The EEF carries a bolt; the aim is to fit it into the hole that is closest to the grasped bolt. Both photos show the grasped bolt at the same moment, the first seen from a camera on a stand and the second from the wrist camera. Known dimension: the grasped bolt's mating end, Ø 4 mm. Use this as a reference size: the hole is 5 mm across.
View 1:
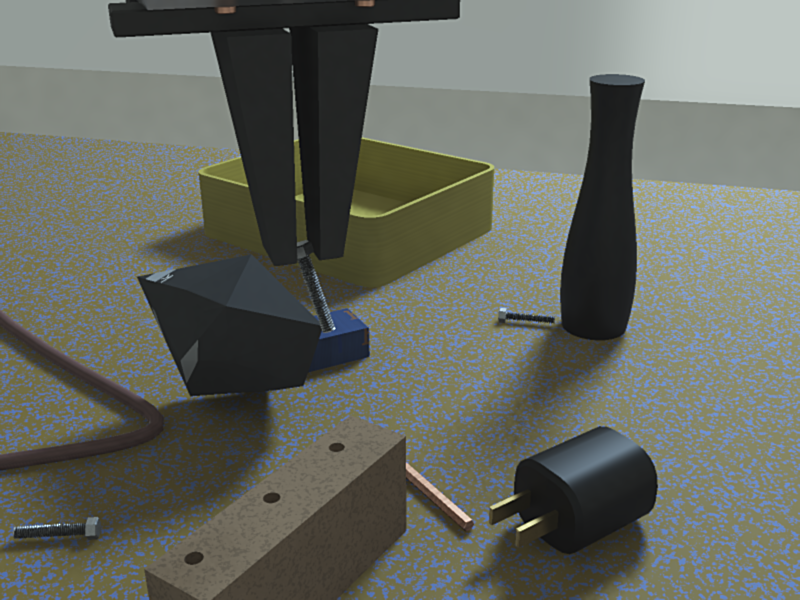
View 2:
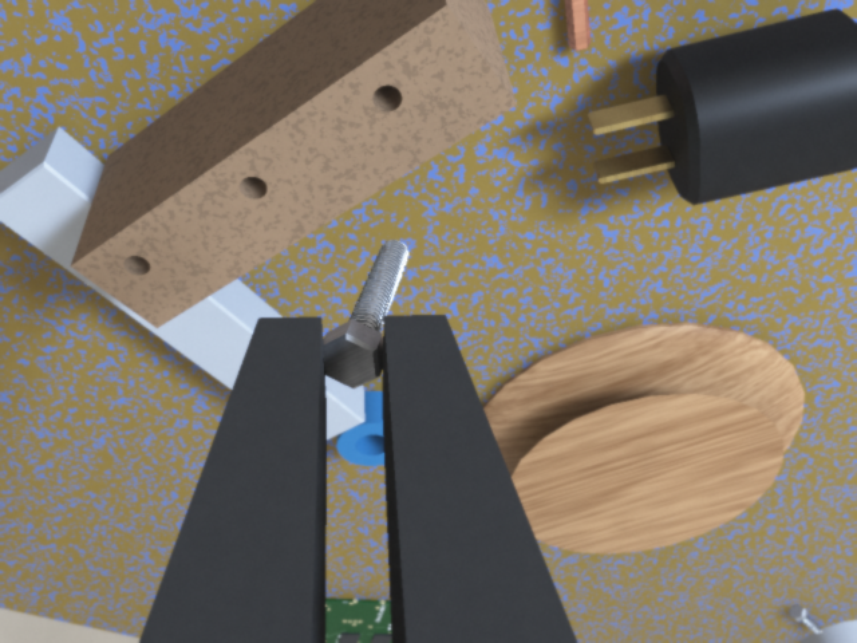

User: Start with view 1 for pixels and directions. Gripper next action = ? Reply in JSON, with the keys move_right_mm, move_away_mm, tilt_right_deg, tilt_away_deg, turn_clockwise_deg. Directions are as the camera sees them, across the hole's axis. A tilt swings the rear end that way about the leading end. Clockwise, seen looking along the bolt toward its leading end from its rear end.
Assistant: {"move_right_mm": 0.8, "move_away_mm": -0.2, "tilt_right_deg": 16, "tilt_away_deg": -10, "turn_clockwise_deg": 0}
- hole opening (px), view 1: (336, 447)
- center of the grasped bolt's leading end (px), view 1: (329, 330)
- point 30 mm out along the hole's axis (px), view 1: (333, 361)
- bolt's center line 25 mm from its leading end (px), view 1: (300, 249)
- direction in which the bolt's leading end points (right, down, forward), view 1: [0.30, 0.92, 0.27]
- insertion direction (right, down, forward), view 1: [0.01, 0.91, 0.42]
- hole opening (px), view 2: (387, 98)
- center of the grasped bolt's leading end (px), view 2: (394, 252)
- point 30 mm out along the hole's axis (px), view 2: (396, 208)
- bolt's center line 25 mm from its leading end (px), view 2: (352, 354)
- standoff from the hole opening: 40 mm
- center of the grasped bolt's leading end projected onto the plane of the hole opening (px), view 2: (383, 96)
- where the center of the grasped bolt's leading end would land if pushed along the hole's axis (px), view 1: (334, 447)
